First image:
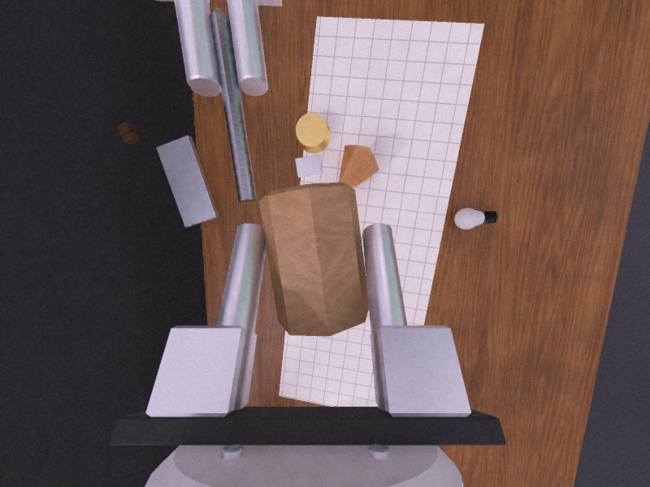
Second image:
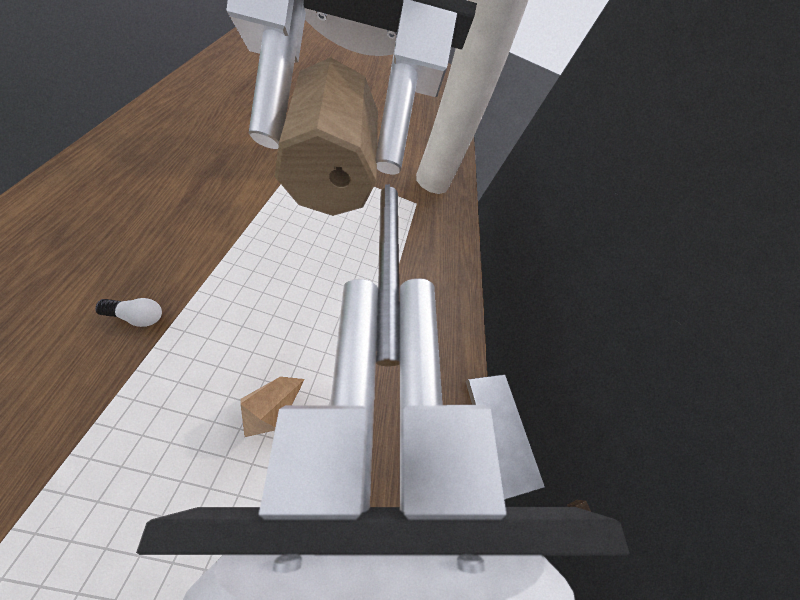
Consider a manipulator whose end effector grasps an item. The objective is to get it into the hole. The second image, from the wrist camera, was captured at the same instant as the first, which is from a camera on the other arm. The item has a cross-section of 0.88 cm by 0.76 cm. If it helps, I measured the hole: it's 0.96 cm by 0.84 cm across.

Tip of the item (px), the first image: (247, 200)
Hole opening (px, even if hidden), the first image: (293, 193)
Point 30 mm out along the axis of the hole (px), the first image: (282, 119)
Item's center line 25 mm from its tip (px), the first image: (238, 142)
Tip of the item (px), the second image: (389, 194)
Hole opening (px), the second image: (339, 179)
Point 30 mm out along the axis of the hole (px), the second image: (333, 235)
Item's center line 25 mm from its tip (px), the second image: (388, 238)
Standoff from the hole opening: 0.0002 m
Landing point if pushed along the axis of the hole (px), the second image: (389, 193)
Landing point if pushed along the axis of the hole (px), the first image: (247, 201)
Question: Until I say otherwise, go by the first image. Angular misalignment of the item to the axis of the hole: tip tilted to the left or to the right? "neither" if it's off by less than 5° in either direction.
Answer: neither
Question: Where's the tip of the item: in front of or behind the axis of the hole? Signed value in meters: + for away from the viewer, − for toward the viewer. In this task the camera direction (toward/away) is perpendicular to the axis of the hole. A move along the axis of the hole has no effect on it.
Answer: 0.0089
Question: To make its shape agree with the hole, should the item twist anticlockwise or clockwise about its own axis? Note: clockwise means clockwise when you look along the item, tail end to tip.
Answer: Clockwise
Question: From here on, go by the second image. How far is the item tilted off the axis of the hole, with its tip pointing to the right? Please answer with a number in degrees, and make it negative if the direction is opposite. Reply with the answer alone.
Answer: 0.6
